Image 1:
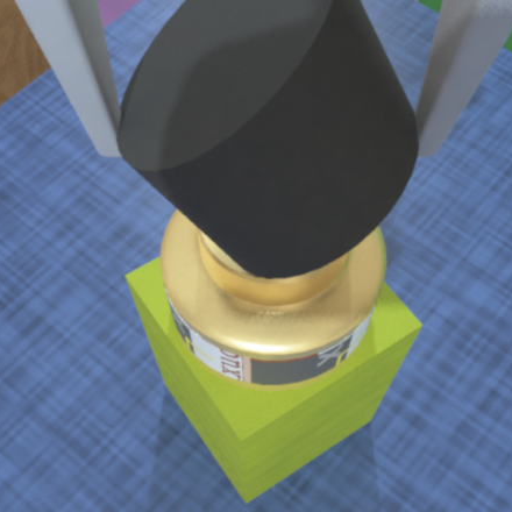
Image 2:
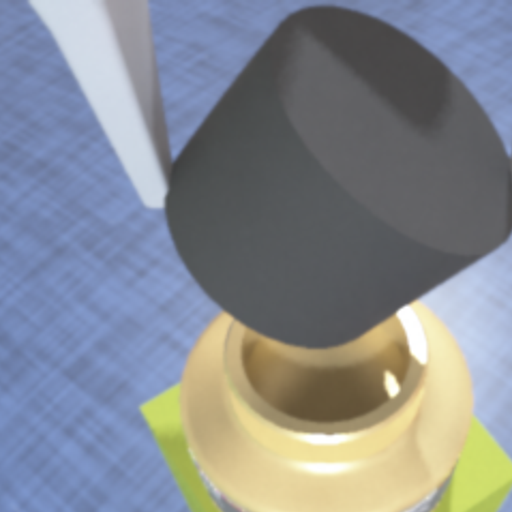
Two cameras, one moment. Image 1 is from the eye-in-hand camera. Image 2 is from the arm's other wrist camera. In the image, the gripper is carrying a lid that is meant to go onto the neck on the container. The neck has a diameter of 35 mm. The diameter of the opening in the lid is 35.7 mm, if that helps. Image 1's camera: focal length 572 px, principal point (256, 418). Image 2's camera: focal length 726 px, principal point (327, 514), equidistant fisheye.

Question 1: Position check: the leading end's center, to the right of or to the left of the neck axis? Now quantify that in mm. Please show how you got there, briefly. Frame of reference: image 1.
Leading end at (312, 182), neck at (275, 214)
Gap along the axis ≈ 19.3 mm
Pushed straight on, it lands at (304, 248)
Its miss has a component of 32.2 px to the right
Scale that way ≈ 4.61 px/mm
Offset = 32.2 / 4.61 = 7.0 mm
Final answer: Right, 7.0 mm

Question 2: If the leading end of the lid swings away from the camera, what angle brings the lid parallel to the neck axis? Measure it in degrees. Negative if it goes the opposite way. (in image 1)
+1

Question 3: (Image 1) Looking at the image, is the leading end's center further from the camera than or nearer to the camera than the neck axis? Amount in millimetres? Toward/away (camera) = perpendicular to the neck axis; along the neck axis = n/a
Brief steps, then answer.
Image 1: leading end at (312, 182), neck at (275, 214)
Image 2: leading end at (284, 231), neck at (326, 347)
Let g be the gap along the axis, d the offset away from image 1's camera, and s the offset to the right in image 1
s ≈ 7.0 mm
In image 1 it looks 5.8 mm out along the axis: 0.64 g + 0.77 d - 0.03 s = 5.8
In image 2 it looks 18.1 mm out along the axis: 0.55 g - 0.83 d + 0.08 s = 18.1
Solving: g = 19.4 mm, d = -8.3 mm
Final answer: Nearer, 8.3 mm

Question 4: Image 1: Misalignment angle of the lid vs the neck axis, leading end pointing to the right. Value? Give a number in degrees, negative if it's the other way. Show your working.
Leading end at (312, 182)
20 mm back along its center line: (250, 99)
If it were straight, that would be at (325, 84)
The difference has a component of 74.5 px to the left
At about 6.53 px/mm, that's 74.5 / 6.53 = 11.4 mm
Its top leans asin(11.4 / 20) = 35° that way, so its leading end points to the right
Final answer: +35
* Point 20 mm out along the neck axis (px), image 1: (278, 141)
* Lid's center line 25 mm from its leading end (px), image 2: (387, 137)
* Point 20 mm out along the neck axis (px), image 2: (325, 272)
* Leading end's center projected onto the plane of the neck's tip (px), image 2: (290, 304)

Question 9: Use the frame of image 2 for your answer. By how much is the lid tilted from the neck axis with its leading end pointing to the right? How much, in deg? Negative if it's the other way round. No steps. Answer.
-34

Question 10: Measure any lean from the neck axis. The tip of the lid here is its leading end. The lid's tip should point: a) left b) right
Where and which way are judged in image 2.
b
